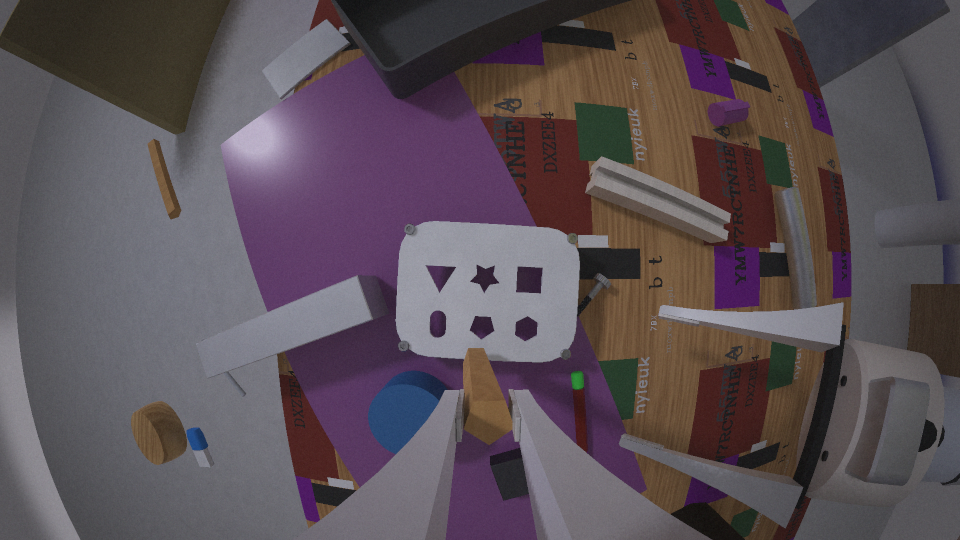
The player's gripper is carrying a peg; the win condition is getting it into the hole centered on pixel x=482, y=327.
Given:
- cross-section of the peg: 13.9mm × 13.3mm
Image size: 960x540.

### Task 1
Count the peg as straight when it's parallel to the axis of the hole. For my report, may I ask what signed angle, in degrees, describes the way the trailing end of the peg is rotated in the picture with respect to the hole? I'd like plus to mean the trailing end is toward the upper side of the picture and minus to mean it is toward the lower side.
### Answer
+2.9°
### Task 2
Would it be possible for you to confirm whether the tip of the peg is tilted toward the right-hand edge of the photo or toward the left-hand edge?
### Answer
It is tilted toward the left-hand edge.
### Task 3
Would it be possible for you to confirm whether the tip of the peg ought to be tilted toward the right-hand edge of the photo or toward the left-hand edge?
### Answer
It ought to be tilted toward the right-hand edge.
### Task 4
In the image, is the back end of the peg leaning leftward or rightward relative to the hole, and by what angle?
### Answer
Rightward, 2.7°
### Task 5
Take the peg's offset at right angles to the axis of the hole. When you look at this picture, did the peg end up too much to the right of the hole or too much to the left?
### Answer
left
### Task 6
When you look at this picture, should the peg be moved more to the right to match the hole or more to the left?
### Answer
right
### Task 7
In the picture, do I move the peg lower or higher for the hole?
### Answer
Move it higher in the picture.
